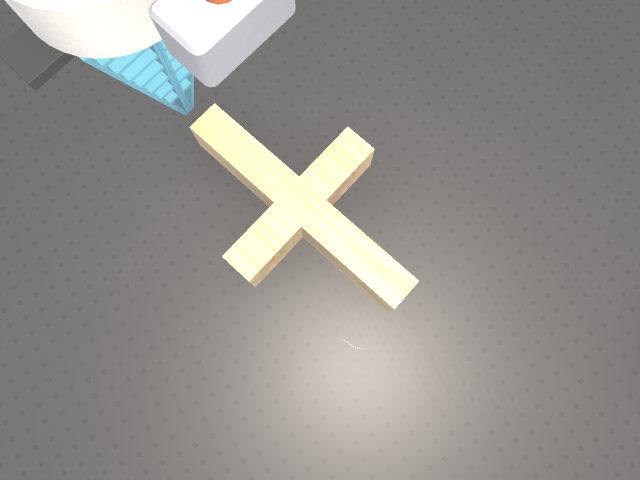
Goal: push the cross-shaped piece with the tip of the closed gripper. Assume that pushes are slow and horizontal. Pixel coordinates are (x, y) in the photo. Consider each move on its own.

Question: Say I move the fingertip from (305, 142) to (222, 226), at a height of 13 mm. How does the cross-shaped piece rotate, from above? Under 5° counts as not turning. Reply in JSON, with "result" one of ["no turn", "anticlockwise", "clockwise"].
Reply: {"result": "anticlockwise"}

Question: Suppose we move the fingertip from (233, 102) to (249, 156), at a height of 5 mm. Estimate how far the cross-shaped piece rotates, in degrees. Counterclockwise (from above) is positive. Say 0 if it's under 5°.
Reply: 11

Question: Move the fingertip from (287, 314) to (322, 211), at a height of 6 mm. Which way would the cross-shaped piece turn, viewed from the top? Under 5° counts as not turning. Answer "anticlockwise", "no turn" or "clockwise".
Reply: anticlockwise

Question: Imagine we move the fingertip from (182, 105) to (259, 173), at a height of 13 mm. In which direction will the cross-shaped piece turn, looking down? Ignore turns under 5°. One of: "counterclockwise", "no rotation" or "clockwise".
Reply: no rotation

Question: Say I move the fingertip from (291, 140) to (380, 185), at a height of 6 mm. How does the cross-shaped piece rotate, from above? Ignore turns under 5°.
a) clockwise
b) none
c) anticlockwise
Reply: a

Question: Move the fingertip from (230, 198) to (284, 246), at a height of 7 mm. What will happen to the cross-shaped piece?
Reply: It slides, and turns counterclockwise by about 15° (seen from above).

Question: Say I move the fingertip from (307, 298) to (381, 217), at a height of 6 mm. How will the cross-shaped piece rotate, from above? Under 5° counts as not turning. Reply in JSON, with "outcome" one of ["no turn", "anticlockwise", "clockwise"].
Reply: {"outcome": "anticlockwise"}

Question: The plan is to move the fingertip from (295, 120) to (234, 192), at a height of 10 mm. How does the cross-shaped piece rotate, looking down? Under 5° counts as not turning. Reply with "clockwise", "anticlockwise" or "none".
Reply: anticlockwise
